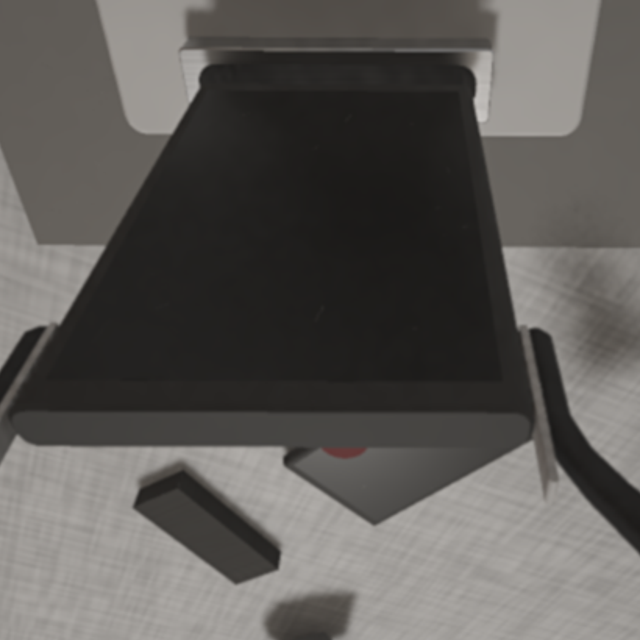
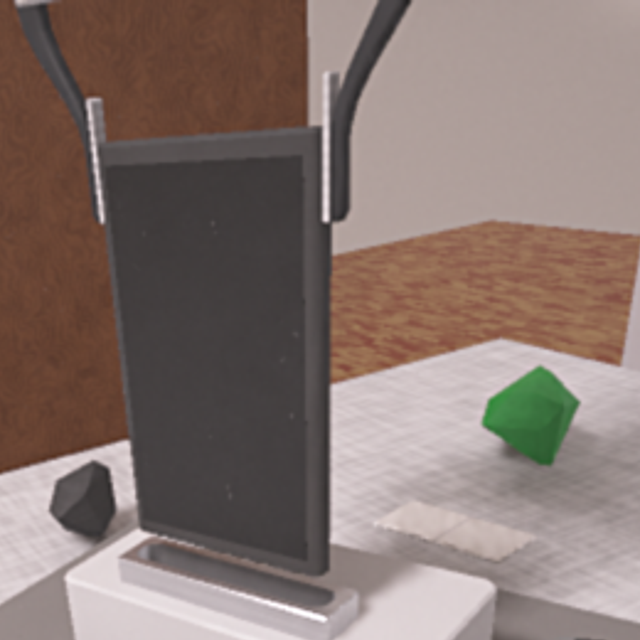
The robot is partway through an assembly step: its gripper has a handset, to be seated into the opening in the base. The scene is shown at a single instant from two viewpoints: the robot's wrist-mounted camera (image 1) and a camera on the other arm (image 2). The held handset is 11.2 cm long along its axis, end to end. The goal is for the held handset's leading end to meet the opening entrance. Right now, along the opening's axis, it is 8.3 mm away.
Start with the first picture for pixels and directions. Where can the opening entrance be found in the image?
(338, 87)
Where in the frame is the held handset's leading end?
(335, 99)
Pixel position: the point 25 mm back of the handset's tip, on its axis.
(327, 142)
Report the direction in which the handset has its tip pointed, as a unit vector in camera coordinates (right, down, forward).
[0.00, -0.65, 0.76]
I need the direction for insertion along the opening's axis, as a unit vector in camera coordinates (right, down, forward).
[0.00, -0.65, 0.76]
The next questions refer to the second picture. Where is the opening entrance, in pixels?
(230, 572)
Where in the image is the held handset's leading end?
(228, 548)
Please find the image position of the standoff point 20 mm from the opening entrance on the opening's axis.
(226, 513)
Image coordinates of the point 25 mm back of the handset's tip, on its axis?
(223, 472)
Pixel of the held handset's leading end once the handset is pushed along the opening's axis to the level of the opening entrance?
(230, 572)
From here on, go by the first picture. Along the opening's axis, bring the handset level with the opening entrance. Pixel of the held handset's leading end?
(338, 87)
